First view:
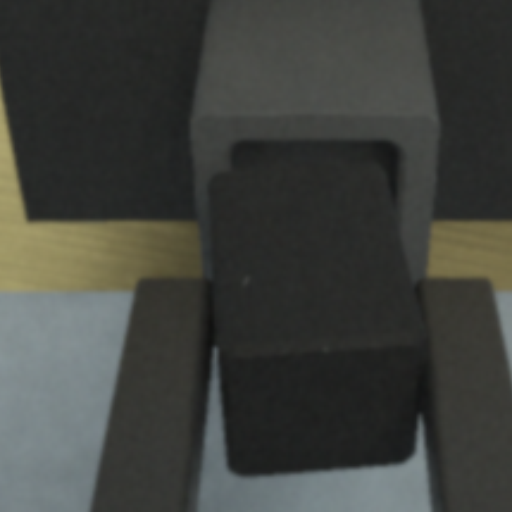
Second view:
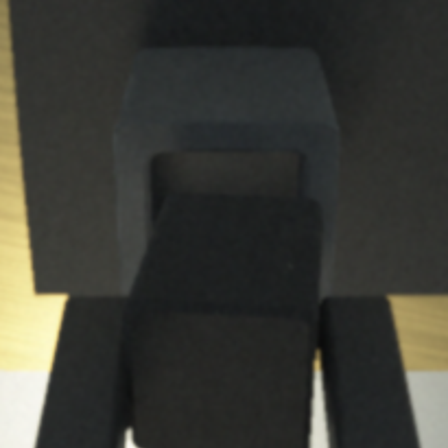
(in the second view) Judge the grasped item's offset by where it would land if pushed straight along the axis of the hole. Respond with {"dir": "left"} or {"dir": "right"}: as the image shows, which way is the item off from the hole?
{"dir": "right"}

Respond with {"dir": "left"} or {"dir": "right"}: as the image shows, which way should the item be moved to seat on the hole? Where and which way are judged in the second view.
{"dir": "left"}

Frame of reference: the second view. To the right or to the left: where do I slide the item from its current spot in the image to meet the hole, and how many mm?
To the left, 2.8 mm

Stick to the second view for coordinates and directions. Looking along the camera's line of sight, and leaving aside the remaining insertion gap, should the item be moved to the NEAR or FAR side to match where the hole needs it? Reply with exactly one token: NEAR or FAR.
NEAR

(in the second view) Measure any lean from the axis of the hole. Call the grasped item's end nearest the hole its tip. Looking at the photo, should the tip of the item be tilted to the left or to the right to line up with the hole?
To the left.

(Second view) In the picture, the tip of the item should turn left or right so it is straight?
left
